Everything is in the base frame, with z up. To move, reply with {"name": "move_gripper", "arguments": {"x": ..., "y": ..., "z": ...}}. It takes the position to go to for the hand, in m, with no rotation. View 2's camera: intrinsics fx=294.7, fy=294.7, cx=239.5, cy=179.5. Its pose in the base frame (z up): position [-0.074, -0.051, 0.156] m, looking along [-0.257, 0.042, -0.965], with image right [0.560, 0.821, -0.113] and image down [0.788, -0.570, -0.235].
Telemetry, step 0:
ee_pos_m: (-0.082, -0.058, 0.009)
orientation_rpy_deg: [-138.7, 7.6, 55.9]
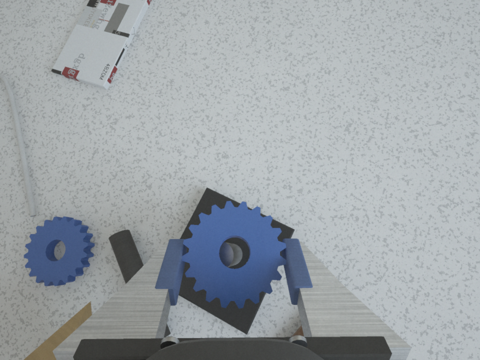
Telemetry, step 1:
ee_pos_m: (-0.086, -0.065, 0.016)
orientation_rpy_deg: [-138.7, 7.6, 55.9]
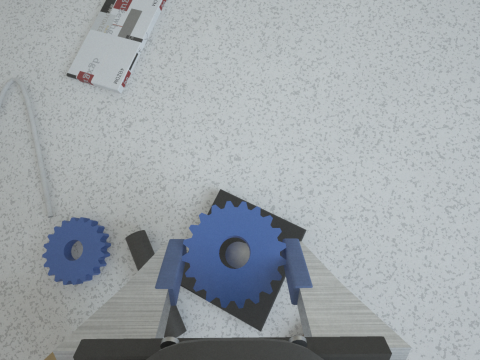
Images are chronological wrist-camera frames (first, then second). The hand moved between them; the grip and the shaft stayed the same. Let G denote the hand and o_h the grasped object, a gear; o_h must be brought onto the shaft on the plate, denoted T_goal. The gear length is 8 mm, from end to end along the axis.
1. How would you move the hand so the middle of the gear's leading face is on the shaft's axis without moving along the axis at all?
{"name": "move_gripper", "arguments": {"x": -0.085, "y": -0.065, "z": 0.016}}
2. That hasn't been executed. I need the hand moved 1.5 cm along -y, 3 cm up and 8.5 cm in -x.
{"name": "move_gripper", "arguments": {"x": -0.171, "y": -0.080, "z": 0.046}}
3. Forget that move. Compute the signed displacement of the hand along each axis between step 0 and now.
(-0.004, -0.007, 0.007)
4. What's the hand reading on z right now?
0.016
